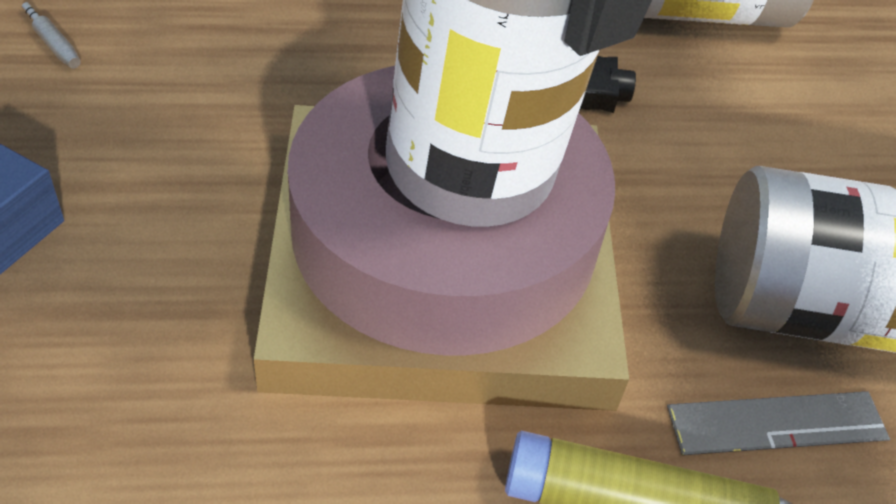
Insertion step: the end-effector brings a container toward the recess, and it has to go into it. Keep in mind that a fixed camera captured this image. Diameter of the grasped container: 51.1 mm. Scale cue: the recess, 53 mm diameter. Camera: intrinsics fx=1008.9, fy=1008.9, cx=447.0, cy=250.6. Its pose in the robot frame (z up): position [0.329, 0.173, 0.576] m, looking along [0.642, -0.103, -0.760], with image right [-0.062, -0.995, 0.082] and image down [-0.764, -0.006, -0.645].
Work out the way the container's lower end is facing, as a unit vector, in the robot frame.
[0.09, 0.04, -1.00]
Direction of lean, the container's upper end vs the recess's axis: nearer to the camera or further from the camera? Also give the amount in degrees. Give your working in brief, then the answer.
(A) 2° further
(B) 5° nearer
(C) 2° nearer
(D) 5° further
If it were straight, the container would be seen about 46° from end-on
It's seen about 41° from end-on
Its upper end leans 46 - 41 = 5° nearer to the camera, so its lower end points further from the camera
Final answer: B
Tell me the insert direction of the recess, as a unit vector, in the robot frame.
[0.00, 0.00, -1.00]
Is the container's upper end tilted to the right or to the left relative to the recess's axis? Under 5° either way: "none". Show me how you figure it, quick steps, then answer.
Lower end at (470, 161)
50 mm back along its center line: (498, 36)
If it were straight, that would be at (489, 24)
The difference has a component of 10.2 px to the right
At about 3.86 px/mm, that's 10.2 / 3.86 = 2.6 mm
Its upper end leans asin(2.6 / 50) = 3° that way, so its lower end points to the left
Final answer: none
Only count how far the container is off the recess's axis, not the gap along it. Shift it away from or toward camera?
Away
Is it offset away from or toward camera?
Toward
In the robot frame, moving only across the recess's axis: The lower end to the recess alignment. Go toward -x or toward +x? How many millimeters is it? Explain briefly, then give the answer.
Move to the right ≈ -4.8 mm, along [-0.16, -0.99, 0.00]
Move further from the camera ≈ 4.6 mm, along [0.99, -0.16, 0.00]
x: -4.8 × -0.16 + 4.6 × 0.99 = 5.3 mm
Final answer: 5.3 mm +x
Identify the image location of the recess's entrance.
(455, 155)
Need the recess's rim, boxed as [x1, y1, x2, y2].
[368, 97, 541, 220]
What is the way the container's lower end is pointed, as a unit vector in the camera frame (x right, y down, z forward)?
[-0.13, 0.57, 0.81]
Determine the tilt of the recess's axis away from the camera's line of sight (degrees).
46
